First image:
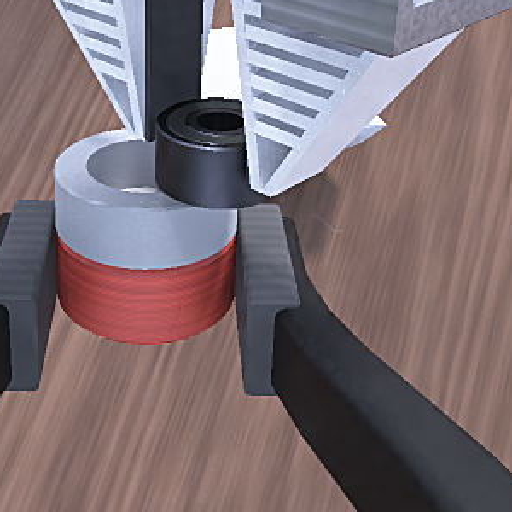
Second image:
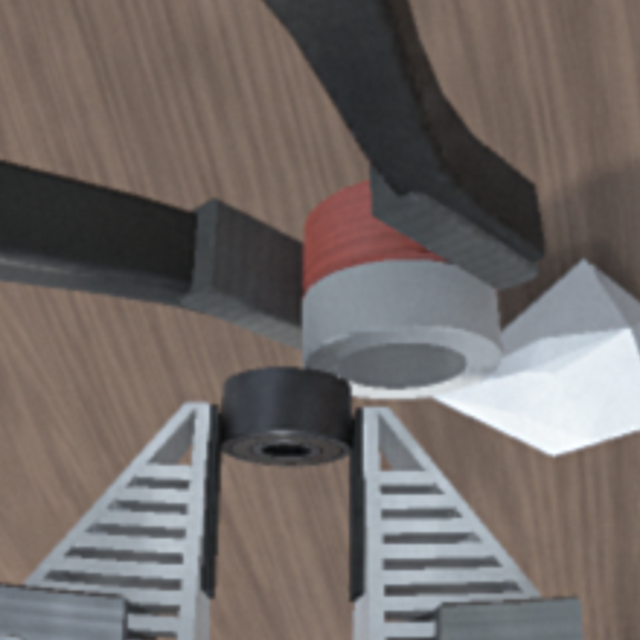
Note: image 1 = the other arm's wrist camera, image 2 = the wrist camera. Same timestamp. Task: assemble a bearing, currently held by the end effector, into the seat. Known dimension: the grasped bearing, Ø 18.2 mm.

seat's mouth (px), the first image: (146,164)
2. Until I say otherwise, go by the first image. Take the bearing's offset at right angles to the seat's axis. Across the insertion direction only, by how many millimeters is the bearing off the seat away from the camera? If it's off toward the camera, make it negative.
-12.5 mm
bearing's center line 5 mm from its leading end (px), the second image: (286,423)
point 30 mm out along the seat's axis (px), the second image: (407,575)
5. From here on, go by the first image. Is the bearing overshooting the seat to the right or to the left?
right
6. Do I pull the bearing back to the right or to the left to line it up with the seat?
left
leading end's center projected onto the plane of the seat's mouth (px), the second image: (288,362)
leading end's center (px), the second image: (287,389)
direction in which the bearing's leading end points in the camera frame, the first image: [-0.01, 0.94, 0.35]
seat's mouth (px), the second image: (402,367)
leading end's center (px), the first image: (218,178)
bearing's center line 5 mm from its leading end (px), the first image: (219,146)
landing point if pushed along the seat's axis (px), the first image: (217,204)
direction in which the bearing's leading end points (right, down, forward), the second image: [0.02, -0.87, 0.50]
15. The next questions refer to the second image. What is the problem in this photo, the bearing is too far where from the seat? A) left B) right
A
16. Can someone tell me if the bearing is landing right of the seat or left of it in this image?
It's landing left of it.
